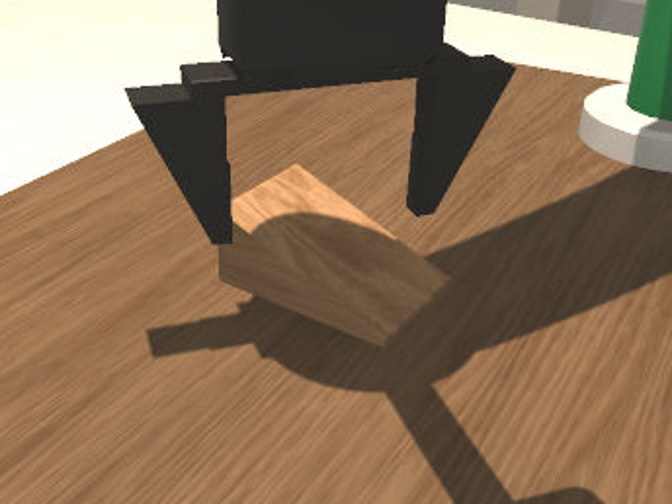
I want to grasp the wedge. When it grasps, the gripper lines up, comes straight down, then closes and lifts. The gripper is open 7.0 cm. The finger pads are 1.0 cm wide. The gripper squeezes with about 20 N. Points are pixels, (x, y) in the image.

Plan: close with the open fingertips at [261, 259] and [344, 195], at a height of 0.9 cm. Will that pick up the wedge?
No
